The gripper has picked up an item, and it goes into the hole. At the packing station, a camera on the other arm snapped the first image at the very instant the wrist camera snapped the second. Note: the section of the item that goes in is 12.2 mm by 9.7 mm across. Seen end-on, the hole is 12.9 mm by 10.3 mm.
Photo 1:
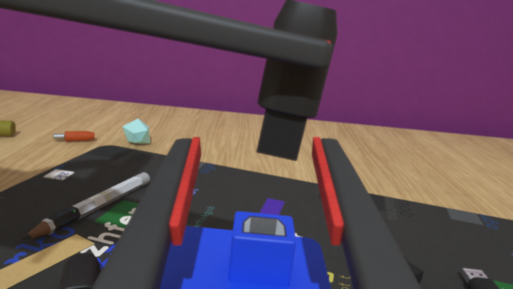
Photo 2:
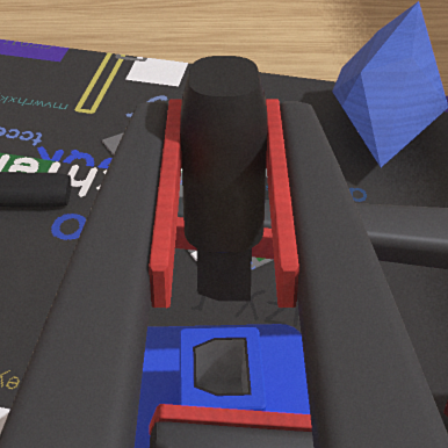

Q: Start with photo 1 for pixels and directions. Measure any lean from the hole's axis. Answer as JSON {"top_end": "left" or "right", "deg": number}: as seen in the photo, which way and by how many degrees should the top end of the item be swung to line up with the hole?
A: {"top_end": "left", "deg": 6.0}
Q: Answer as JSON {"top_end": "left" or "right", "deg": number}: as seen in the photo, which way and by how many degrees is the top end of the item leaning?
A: {"top_end": "right", "deg": 6.0}
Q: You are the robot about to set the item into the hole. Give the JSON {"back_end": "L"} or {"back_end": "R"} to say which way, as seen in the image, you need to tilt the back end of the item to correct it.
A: {"back_end": "L"}
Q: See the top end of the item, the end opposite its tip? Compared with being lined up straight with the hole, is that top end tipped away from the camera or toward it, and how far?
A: Away from the camera, 1.7 degrees.
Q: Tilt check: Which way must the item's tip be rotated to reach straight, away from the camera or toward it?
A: The tip must be rotated 1.7° away from the camera.
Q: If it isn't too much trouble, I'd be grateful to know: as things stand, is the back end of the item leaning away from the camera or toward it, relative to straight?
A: Away
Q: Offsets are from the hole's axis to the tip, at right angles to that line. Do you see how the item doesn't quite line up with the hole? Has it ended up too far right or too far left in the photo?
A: It's ended up too far right.
